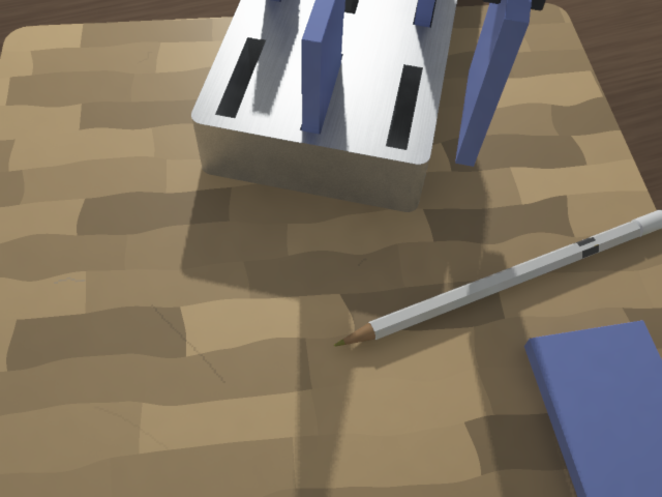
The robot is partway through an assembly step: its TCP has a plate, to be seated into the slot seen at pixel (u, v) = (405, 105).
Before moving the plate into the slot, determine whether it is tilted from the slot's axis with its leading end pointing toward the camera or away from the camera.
Away
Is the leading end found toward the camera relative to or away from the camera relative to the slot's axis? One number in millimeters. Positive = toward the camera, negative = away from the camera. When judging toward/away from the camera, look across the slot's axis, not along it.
3
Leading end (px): (471, 117)
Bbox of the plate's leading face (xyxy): [455, 71, 485, 166]
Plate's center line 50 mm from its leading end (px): (504, 19)
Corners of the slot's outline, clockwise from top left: (403, 64), (423, 67), (406, 150), (385, 146)
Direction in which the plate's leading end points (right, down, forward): [-0.03, 0.43, 0.90]
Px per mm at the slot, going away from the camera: 1.9
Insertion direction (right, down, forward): [-0.04, 0.53, 0.85]
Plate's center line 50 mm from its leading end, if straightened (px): (504, 7)
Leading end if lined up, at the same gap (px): (406, 97)
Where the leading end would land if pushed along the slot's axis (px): (468, 125)
